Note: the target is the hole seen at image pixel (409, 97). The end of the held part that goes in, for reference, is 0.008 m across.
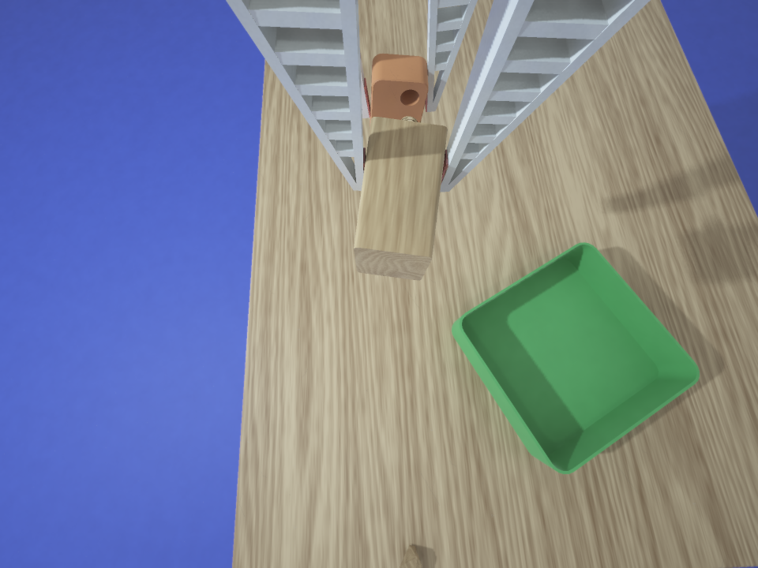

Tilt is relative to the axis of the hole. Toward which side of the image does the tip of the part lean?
Right

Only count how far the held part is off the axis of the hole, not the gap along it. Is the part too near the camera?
Yes

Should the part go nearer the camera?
No

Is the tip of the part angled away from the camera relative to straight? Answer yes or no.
yes

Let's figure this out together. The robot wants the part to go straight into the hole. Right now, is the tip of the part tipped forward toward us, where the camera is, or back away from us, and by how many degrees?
Back away from us, 2 degrees.

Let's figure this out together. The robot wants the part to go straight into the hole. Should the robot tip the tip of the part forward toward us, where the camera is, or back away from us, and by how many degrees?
Forward toward us, 2 degrees.
